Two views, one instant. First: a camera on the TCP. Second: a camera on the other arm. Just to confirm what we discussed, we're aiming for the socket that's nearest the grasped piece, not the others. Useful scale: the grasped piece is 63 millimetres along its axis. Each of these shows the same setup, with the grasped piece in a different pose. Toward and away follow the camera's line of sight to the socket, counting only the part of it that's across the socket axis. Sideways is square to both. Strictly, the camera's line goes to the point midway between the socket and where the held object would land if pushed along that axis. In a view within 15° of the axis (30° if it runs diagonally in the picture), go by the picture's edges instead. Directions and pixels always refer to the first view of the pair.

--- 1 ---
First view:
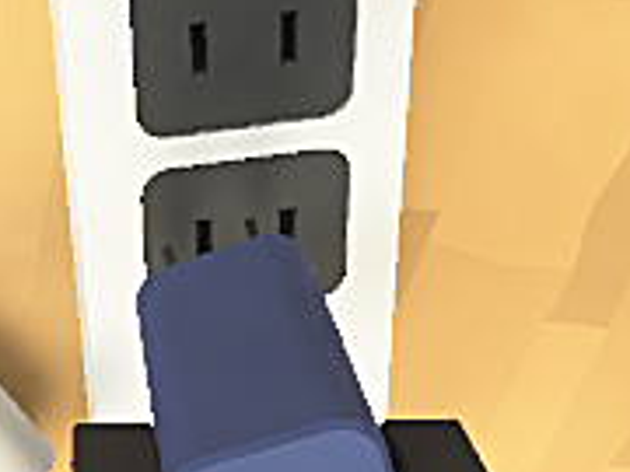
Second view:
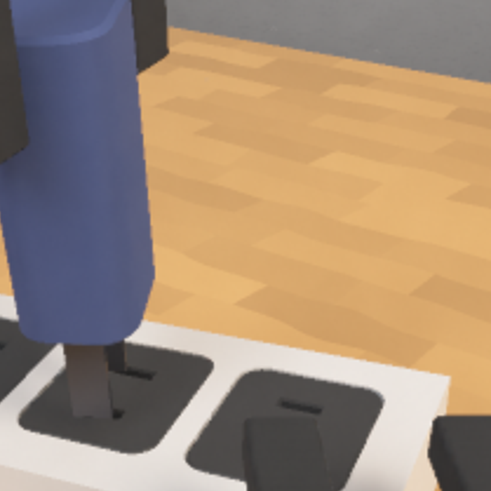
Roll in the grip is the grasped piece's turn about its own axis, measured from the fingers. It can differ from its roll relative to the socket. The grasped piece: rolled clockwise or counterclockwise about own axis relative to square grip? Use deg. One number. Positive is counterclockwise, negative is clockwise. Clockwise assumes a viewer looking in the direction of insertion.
21

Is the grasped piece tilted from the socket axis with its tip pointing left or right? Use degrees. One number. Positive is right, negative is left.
4

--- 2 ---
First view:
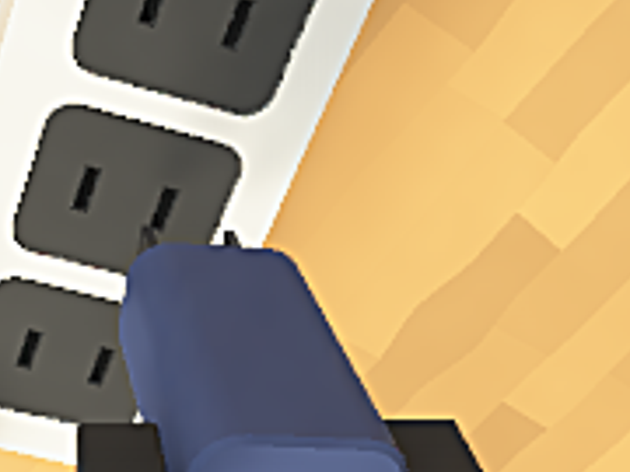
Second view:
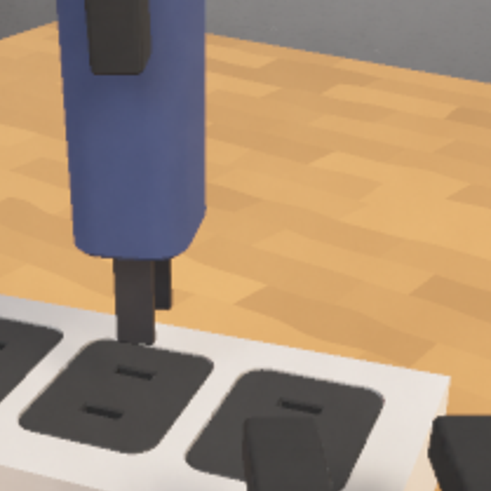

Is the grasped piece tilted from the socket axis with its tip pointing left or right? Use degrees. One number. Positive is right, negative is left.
-2

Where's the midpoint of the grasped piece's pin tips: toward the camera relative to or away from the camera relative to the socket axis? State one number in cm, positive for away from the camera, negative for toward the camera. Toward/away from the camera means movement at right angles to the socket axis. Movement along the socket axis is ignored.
0.63
